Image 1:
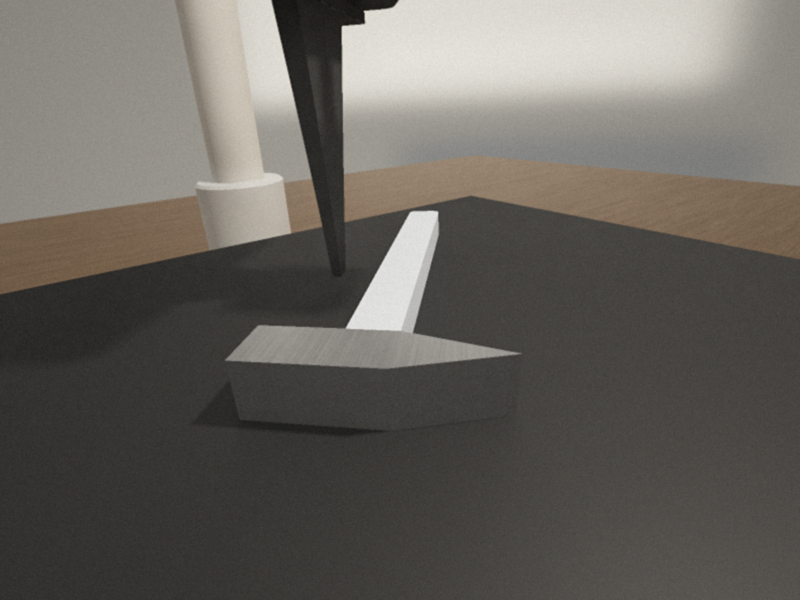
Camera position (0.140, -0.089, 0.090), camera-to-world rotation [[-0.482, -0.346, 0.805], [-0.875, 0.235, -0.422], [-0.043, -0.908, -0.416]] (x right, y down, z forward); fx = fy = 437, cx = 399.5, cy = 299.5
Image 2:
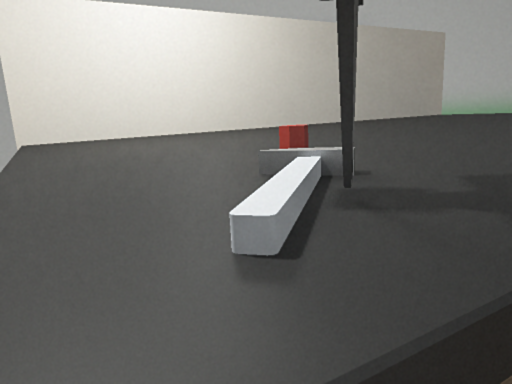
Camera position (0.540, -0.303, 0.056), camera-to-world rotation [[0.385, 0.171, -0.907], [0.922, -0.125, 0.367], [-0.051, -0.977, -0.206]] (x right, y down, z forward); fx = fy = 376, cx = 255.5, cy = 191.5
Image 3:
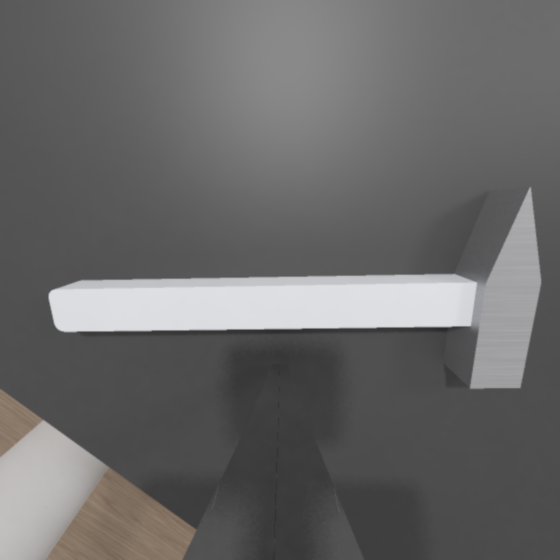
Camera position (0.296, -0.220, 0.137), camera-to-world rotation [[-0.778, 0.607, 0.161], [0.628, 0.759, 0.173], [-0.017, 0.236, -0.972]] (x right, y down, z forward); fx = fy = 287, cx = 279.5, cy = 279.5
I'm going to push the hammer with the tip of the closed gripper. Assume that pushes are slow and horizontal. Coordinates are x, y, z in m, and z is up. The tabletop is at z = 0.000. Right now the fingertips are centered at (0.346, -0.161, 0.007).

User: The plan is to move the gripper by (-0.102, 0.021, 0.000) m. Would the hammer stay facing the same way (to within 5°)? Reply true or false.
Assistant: false
